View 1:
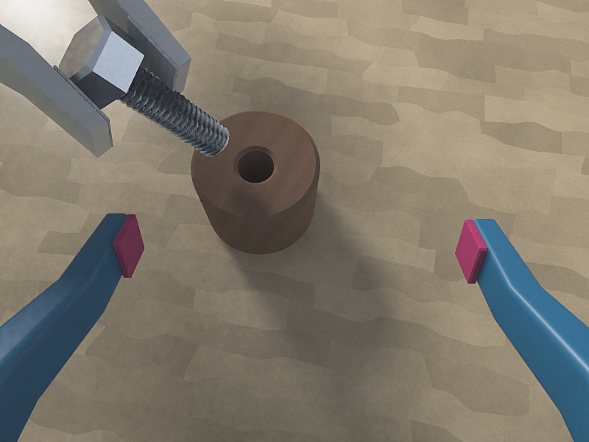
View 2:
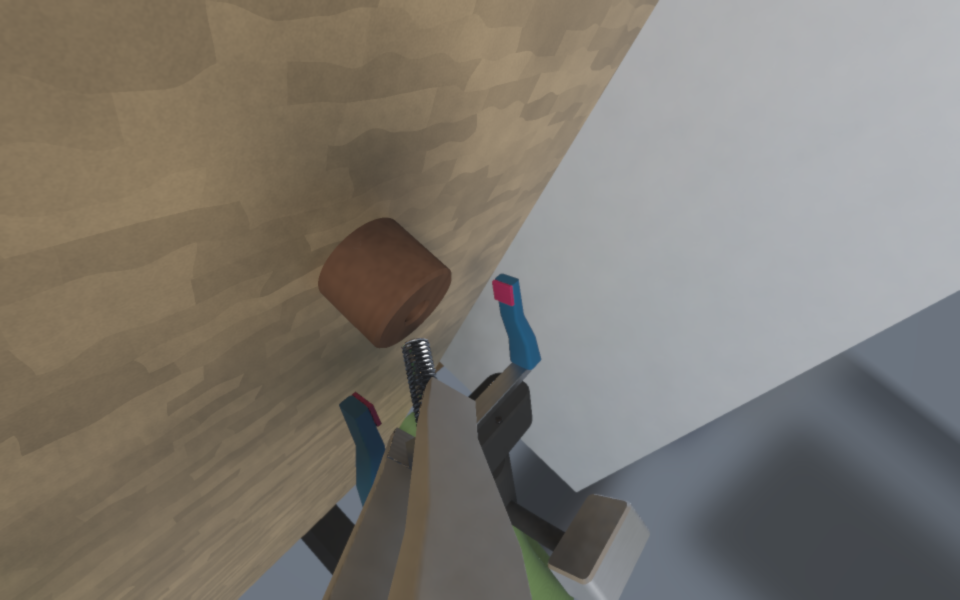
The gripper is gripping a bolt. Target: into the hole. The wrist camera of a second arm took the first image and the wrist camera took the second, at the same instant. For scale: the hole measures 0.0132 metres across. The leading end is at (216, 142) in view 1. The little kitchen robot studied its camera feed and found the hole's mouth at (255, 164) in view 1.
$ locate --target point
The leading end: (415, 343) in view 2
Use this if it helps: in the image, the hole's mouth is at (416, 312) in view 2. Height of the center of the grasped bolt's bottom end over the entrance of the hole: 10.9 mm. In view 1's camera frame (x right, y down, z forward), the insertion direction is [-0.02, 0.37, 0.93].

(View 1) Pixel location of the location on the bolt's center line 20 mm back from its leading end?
(170, 110)
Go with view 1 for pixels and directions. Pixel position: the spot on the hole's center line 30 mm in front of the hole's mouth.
(248, 113)
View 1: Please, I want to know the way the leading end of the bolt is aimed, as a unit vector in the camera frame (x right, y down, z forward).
[0.55, 0.33, 0.77]
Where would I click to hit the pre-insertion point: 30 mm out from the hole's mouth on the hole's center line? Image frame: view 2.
(466, 358)
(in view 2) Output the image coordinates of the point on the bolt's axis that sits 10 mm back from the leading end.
(419, 366)
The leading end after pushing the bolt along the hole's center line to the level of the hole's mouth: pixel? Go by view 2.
(396, 326)
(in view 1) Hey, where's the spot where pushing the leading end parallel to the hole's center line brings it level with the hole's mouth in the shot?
(221, 158)
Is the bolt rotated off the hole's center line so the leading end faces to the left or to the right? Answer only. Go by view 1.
Right
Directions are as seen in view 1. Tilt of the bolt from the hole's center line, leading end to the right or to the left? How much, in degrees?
32.8° right
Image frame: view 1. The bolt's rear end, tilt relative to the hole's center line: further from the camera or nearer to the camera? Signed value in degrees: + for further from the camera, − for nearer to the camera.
9.7
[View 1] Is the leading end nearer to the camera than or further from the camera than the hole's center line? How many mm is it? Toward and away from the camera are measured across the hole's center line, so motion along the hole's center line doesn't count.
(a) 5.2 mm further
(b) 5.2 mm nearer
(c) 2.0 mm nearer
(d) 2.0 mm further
a
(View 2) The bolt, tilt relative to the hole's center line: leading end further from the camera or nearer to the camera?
Further
